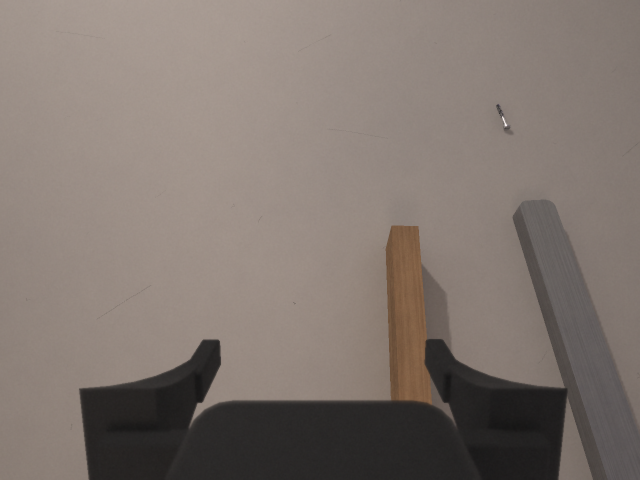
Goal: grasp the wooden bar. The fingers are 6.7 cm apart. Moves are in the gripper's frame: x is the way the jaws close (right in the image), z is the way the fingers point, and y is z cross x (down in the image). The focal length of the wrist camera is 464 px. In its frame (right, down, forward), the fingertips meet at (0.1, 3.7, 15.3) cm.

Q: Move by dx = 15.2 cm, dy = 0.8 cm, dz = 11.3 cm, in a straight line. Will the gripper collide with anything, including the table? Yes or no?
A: No

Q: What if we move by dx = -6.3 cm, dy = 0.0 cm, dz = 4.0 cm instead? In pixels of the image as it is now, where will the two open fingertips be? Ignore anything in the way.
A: (90, 311) and (251, 311)

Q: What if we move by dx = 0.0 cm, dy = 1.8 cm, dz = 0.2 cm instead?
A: (224, 398) and (421, 398)

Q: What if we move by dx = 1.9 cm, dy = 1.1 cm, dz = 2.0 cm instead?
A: (283, 356) and (462, 356)

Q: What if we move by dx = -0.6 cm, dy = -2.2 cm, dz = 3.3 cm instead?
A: (222, 263) and (394, 263)
